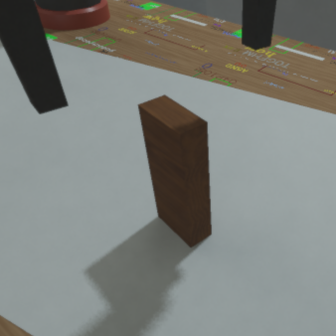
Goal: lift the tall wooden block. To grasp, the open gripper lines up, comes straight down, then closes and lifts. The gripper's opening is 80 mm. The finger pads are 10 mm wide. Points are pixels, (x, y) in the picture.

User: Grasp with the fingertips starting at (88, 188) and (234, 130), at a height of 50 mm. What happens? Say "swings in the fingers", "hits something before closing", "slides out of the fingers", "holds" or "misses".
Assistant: holds
